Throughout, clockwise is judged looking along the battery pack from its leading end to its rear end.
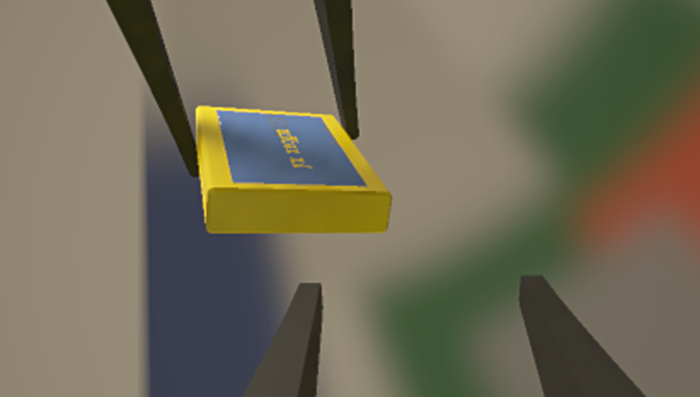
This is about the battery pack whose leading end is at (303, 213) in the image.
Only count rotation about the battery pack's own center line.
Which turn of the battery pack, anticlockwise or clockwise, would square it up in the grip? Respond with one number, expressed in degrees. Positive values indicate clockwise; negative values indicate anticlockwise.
-17
